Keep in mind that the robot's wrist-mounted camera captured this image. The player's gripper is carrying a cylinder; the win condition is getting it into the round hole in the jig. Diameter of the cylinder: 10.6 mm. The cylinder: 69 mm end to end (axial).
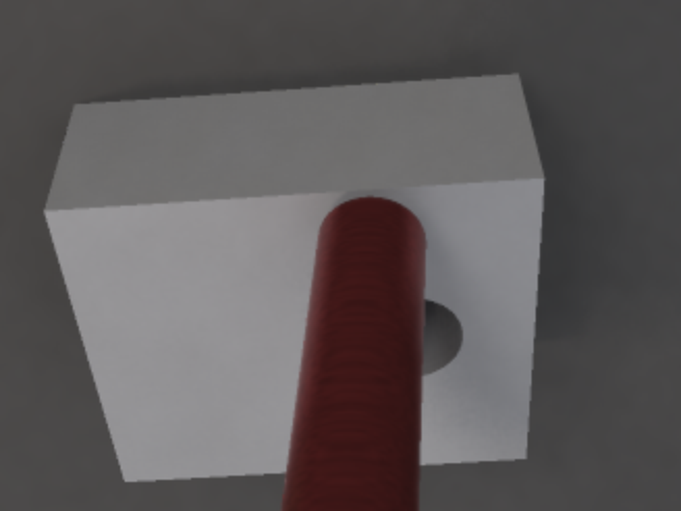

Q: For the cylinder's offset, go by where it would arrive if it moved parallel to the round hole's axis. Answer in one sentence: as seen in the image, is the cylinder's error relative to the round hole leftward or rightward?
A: Its error is leftward.

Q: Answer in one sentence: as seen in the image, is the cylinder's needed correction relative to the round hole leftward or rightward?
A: Its needed correction is rightward.

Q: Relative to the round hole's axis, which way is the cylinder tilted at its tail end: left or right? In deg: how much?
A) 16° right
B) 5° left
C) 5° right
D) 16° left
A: B

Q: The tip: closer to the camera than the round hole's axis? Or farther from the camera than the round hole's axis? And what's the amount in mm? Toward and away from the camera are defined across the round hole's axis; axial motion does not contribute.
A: Closer, 15 mm

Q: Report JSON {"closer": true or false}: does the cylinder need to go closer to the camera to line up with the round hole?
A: {"closer": false}

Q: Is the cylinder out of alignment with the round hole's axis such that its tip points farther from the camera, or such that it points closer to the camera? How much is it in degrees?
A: 0°

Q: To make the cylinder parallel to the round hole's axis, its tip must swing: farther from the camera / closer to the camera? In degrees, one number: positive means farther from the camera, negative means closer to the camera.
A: 0

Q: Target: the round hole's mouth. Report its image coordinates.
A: (411, 339)

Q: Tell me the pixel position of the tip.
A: (371, 242)

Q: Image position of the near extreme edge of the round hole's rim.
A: (408, 298)

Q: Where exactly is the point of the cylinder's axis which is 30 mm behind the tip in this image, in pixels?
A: (353, 471)

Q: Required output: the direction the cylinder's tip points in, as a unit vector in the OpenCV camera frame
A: [0.07, -0.72, 0.70]

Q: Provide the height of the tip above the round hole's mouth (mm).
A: 2 mm

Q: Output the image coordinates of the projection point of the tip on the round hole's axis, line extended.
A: (412, 352)

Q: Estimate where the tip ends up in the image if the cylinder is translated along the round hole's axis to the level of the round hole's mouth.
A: (371, 228)
